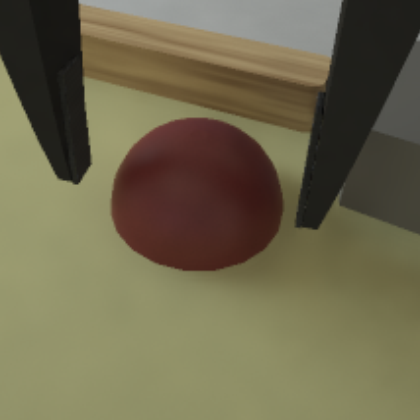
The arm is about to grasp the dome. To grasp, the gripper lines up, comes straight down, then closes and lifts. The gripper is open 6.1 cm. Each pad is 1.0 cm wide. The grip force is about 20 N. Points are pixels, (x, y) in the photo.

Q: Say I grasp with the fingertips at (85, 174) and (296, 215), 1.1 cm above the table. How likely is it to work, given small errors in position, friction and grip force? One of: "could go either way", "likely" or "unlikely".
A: could go either way
